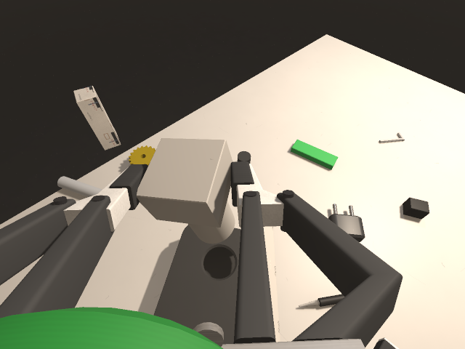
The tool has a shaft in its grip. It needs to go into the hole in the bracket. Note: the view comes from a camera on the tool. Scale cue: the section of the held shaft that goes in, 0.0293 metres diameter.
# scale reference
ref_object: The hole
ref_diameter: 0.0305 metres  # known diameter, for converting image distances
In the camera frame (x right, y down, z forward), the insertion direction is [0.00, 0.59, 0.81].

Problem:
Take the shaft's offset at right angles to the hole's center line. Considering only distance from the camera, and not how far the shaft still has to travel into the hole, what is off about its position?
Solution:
It is too far from the camera
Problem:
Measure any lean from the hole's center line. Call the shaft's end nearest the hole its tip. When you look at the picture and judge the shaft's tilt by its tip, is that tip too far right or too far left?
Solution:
The tip is too far right.
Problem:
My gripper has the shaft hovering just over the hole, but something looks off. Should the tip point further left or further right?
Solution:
Further left.
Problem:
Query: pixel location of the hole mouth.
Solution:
(219,261)
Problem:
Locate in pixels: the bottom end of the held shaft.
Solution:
(214,223)
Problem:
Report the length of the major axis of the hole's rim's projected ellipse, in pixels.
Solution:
33
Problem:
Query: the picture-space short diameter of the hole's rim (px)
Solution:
31
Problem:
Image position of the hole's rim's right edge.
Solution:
(235,259)
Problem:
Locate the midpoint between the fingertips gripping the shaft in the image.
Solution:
(190,173)
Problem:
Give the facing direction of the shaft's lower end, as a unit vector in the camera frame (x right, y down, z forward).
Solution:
[0.19, 0.57, 0.80]
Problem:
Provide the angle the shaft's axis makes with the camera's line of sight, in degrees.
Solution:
29
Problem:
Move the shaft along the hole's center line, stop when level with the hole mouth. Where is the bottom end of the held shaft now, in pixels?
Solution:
(219,260)
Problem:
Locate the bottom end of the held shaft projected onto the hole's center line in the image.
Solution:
(214,225)
